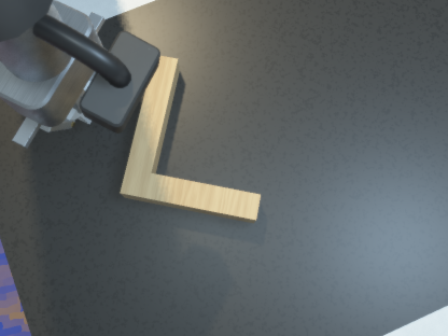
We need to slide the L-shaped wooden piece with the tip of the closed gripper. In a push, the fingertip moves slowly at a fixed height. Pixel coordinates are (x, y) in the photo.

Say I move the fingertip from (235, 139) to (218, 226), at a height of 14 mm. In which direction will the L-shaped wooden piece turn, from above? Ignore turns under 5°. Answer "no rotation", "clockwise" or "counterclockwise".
clockwise
